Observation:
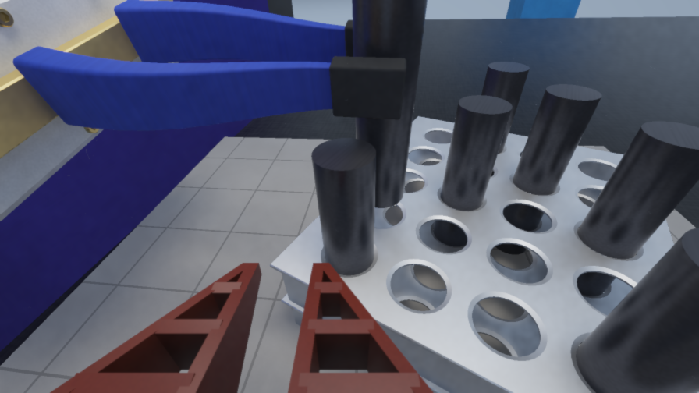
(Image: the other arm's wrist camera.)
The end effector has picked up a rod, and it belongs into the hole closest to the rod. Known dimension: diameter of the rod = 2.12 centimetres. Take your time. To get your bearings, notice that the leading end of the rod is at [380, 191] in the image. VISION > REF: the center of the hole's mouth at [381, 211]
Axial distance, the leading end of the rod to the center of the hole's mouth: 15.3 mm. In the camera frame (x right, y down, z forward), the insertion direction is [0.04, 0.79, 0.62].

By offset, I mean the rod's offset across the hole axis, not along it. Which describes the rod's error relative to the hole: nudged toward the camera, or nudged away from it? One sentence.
It's nudged toward the camera.
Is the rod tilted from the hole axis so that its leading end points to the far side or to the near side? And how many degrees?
6.2 deg to the far side
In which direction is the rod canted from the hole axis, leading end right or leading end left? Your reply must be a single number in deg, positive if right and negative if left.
-0.5
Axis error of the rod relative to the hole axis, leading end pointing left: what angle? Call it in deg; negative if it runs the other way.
0.5
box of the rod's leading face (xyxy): [357, 176, 403, 208]
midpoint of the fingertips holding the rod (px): [404, 67]
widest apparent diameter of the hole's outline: 43 px
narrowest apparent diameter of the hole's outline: 28 px
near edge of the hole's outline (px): [381, 226]
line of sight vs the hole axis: 48.9 deg
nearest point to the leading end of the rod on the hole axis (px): [382, 187]
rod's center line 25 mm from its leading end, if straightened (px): [382, 142]
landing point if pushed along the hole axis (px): [379, 216]
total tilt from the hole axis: 6.2 deg
